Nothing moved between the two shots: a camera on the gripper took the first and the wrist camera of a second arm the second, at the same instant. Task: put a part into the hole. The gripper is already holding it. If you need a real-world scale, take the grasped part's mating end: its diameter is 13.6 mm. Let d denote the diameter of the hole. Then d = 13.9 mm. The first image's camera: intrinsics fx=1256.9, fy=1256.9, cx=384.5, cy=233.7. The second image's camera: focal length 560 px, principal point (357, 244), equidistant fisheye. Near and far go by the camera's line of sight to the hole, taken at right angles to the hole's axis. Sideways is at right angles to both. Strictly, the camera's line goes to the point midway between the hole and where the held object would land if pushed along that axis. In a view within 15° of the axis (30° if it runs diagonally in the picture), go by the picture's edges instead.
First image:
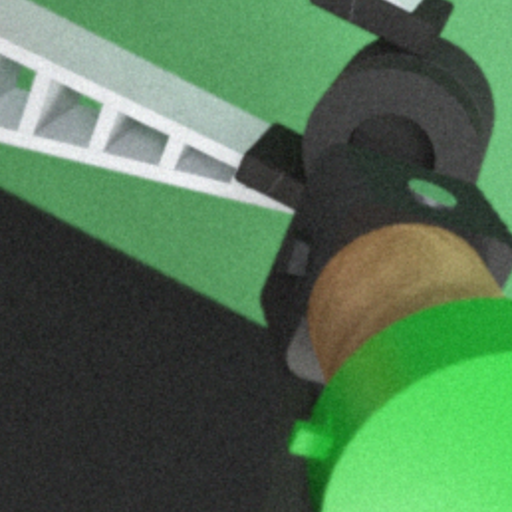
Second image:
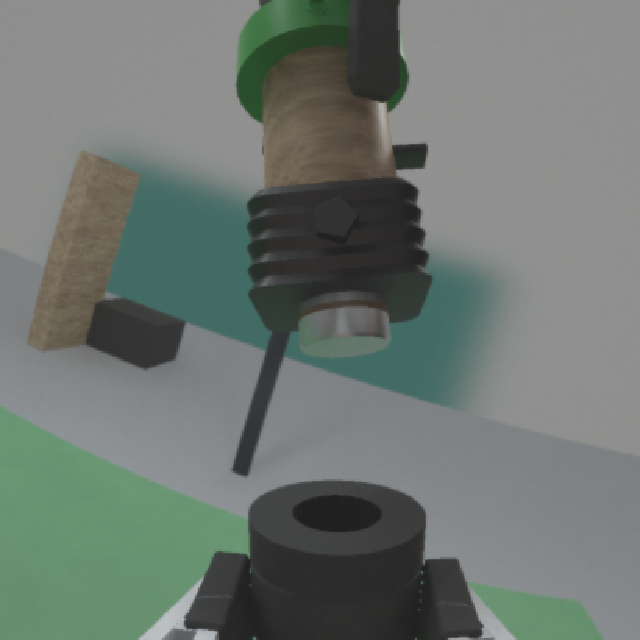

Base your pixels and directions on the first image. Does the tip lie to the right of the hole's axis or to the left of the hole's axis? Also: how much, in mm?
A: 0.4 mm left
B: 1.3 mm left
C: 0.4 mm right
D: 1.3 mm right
D
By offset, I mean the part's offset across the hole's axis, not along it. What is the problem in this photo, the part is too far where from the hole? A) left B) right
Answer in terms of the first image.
B
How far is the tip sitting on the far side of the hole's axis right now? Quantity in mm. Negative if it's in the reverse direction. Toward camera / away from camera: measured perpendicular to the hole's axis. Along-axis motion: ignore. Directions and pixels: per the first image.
0.7
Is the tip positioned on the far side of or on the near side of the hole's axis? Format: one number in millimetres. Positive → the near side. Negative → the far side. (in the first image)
-0.7
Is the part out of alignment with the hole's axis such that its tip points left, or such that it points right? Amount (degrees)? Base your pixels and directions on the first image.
Left, 22 degrees
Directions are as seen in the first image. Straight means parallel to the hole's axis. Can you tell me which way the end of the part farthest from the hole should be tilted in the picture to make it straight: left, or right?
Left
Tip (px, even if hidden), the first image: (362, 231)
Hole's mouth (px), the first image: (390, 156)
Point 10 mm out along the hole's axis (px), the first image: (378, 179)
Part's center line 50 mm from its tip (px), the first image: (467, 446)
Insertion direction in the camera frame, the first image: [0.18, -0.39, 0.90]
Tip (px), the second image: (345, 347)
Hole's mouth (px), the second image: (337, 512)
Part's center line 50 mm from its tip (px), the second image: (322, 84)
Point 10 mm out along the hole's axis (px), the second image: (338, 453)
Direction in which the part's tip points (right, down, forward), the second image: [0.10, 0.91, -0.41]
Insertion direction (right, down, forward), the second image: [-0.02, 1.00, -0.04]
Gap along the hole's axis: 26.2 mm
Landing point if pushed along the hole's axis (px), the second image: (342, 509)
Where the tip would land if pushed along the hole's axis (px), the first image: (395, 164)
